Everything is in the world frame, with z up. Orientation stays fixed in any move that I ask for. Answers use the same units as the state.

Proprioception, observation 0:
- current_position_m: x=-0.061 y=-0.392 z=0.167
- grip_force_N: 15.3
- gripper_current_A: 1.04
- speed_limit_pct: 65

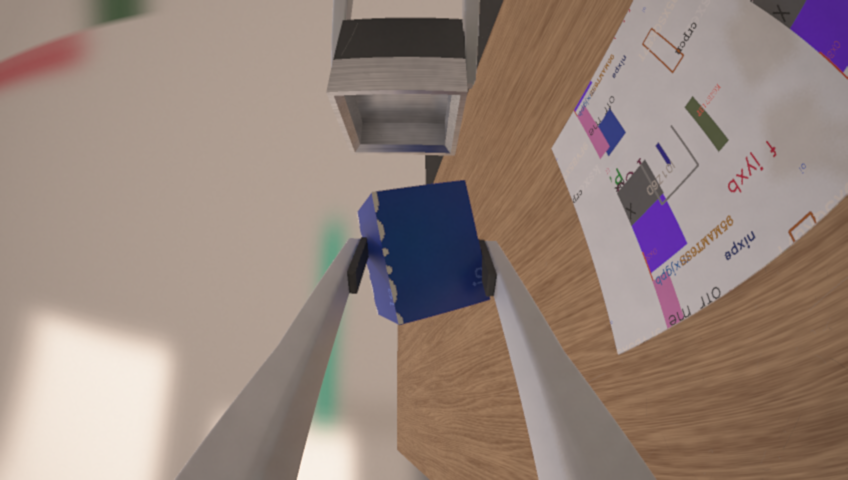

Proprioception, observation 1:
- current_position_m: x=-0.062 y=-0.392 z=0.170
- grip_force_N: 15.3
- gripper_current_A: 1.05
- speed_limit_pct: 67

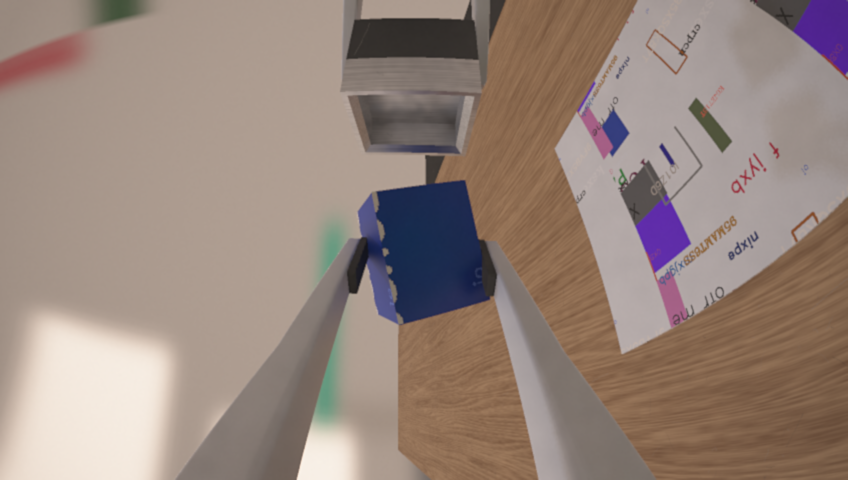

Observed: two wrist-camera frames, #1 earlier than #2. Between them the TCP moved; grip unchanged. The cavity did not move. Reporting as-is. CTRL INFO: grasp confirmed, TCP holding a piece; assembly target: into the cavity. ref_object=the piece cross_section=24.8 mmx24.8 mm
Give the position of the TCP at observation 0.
x=-0.061 y=-0.392 z=0.167
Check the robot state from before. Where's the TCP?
x=-0.062 y=-0.392 z=0.170
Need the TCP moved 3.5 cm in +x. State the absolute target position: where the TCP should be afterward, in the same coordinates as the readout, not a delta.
x=-0.027 y=-0.392 z=0.170
